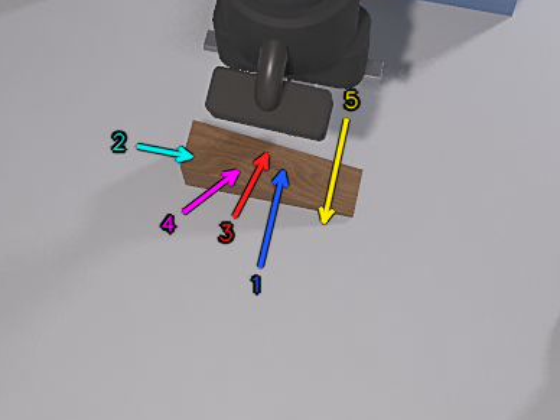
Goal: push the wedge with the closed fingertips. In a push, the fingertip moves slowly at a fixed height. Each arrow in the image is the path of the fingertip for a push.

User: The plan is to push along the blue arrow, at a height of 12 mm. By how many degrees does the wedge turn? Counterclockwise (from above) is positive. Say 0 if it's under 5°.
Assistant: 28

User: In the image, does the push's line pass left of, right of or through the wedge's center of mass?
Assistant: Right of it

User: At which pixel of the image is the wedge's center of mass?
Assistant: (250, 167)

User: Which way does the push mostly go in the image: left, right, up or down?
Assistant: up

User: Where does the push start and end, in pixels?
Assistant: From (260, 265) to (282, 172)
